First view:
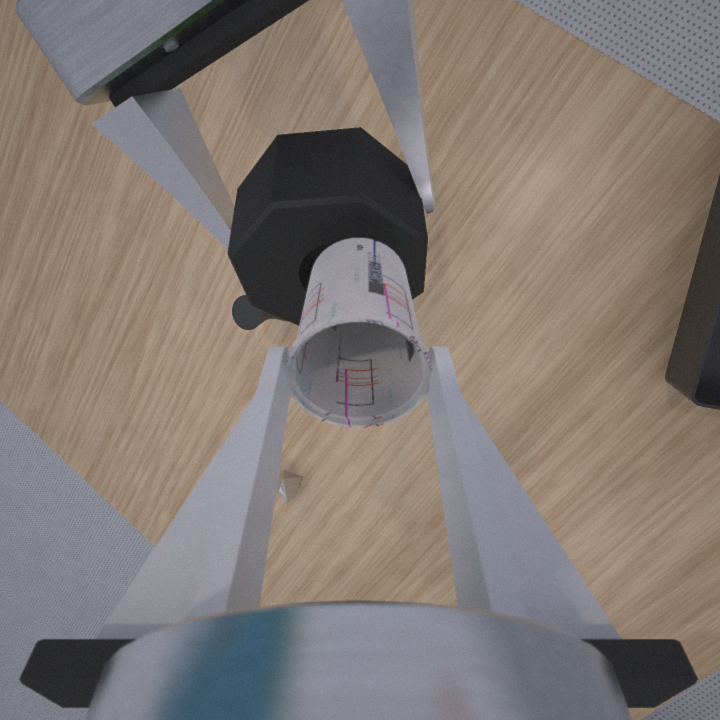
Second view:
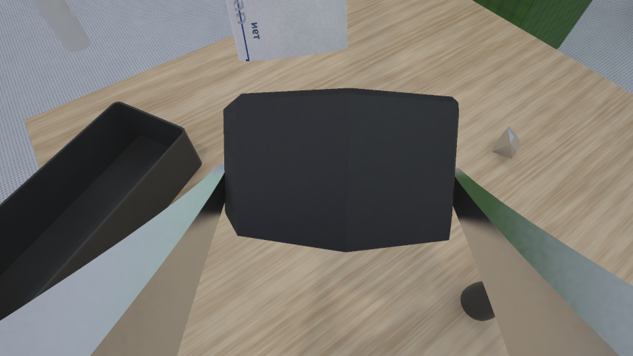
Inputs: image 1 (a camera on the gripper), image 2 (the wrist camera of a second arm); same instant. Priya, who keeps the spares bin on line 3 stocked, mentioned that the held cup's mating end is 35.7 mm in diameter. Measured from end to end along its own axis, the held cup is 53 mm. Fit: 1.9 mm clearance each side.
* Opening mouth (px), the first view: [346, 275]
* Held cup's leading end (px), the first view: [358, 282]
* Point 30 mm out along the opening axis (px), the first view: [347, 335]
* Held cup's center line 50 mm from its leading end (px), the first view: [358, 372]
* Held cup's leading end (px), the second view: [293, 53]
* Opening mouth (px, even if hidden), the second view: [324, 106]
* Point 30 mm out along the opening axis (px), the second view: [325, 21]
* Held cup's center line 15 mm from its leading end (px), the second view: [287, 2]
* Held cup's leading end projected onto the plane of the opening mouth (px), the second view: [293, 103]
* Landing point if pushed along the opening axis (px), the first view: [357, 251]
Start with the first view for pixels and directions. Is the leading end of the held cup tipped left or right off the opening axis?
Right
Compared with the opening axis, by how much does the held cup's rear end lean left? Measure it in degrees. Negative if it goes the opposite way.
2
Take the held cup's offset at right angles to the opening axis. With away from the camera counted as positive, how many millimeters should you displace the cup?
14.0 mm
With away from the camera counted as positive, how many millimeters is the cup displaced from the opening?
-14.0 mm
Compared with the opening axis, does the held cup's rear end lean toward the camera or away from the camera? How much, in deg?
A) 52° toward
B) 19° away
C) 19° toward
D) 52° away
C
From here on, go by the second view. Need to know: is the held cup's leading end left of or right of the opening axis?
Left
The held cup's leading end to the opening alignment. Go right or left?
Right
